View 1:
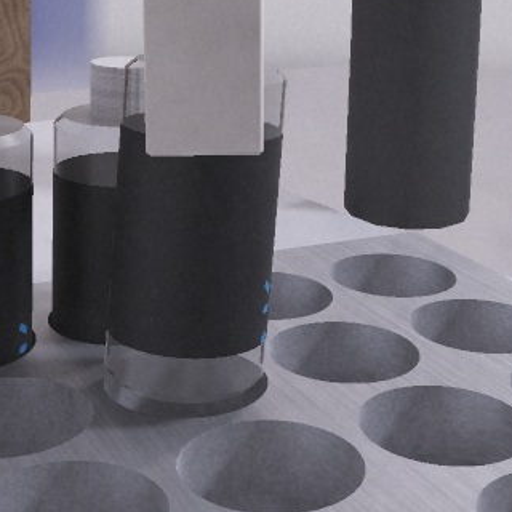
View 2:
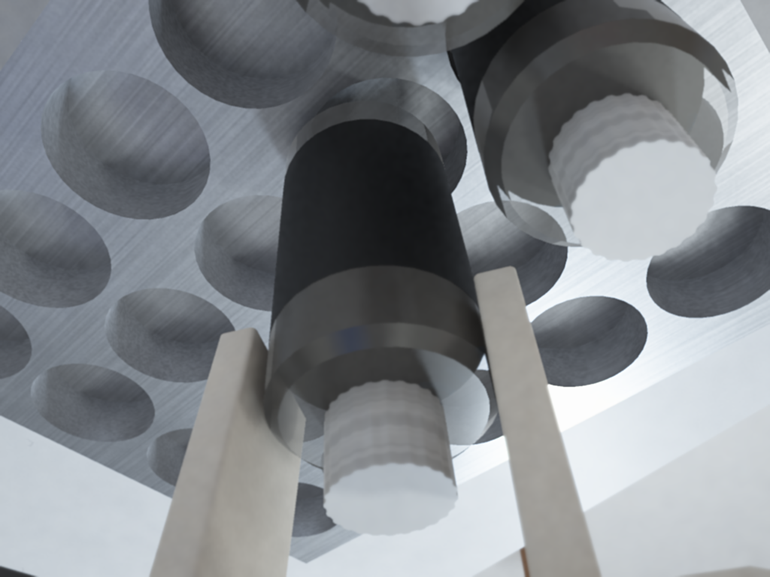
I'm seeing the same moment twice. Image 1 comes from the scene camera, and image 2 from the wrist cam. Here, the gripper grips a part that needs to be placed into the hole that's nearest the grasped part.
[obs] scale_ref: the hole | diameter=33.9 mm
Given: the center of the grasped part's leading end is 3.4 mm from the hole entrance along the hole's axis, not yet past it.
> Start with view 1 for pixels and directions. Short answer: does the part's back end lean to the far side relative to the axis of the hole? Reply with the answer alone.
yes
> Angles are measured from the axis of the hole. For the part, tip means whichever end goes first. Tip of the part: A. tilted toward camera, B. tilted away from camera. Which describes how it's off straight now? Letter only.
A
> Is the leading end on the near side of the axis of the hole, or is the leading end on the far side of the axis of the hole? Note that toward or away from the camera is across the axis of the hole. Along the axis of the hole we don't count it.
near side
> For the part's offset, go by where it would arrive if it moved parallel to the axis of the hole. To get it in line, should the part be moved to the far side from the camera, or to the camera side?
To the far side from the camera, 4.7 mm.
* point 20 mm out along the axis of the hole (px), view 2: (388, 208)
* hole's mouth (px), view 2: (386, 156)
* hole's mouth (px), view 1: (186, 380)
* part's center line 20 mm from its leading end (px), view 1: (191, 278)
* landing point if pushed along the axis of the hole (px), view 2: (364, 161)
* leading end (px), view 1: (183, 374)
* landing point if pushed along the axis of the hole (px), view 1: (183, 390)
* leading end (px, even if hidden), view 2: (364, 169)
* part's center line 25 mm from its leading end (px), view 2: (370, 242)
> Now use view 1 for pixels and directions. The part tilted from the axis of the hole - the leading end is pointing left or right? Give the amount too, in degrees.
3 deg left
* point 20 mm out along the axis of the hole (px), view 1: (189, 287)
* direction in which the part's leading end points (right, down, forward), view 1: [-0.08, 0.99, 0.11]
